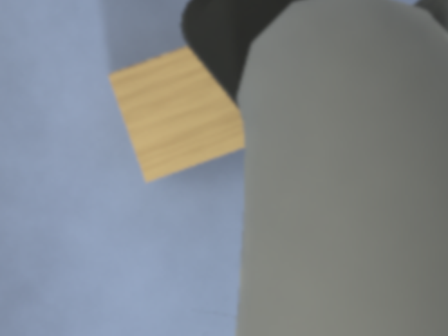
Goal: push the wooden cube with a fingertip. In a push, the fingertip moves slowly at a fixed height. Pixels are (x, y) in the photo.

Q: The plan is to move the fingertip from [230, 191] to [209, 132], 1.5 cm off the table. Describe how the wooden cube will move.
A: It slides, and turns counterclockwise by about 20° (seen from above).
